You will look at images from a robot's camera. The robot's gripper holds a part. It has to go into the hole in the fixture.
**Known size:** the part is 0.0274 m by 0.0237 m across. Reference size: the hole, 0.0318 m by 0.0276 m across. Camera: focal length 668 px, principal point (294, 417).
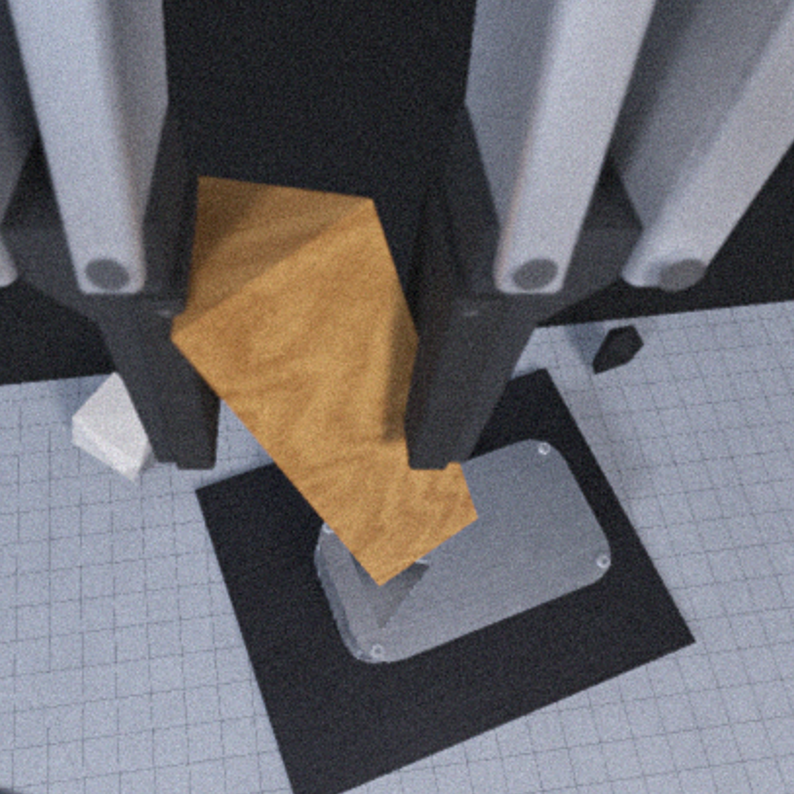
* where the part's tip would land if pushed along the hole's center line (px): (367, 574)
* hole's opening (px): (387, 579)
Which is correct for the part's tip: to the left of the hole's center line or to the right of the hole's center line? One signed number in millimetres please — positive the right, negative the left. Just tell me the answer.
-7.2
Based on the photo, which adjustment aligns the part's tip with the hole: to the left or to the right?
right
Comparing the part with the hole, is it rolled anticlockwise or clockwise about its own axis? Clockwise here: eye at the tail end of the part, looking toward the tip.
clockwise
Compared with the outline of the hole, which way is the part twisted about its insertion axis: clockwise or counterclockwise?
It's twisted clockwise.
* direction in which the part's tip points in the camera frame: [0.34, 0.49, 0.80]
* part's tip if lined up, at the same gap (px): (440, 533)
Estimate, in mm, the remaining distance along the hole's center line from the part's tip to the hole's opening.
Can't tell exactly from nearly end-on: probably 70 to 96 mm. A side view would settle it.
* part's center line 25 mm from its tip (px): (384, 482)
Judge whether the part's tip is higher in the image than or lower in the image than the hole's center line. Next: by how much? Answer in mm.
higher, 1.9 mm
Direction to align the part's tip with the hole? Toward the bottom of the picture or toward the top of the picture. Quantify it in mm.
down, 1.9 mm
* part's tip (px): (409, 525)
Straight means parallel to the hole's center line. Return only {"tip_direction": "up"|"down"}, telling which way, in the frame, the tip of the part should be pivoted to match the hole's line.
{"tip_direction": "up"}
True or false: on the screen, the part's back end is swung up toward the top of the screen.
True
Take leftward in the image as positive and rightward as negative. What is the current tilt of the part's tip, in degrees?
-21°
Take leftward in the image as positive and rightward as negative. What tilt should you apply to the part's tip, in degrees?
21°
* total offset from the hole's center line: 7.4 mm
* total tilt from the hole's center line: 23°
